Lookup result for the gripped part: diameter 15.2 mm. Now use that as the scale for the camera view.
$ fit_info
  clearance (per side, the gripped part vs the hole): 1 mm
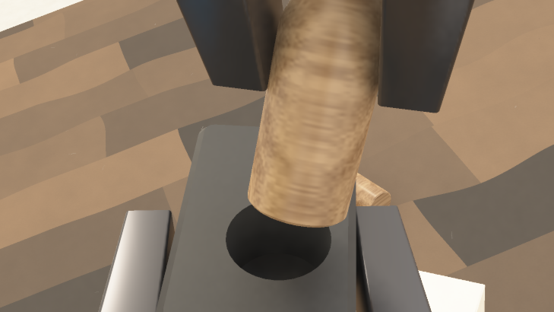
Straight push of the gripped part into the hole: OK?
No. Tilt the gripped part's back end 10° left and 25° towards the camera, pivoting on its leading end. Shift the gripped part 3 mm left and 1 mm away from the camera. Then slide it straight in.

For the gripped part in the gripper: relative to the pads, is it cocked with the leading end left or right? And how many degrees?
6° left

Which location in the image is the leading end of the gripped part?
(296,206)

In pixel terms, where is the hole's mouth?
(278,237)

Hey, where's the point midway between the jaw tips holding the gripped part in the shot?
(329,62)

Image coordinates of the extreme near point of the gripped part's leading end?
(300,226)

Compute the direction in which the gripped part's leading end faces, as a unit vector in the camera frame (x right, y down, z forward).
[-0.18, 0.90, 0.40]

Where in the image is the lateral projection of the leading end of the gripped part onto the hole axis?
(278,200)

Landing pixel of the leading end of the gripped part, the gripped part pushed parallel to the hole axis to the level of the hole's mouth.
(295,242)
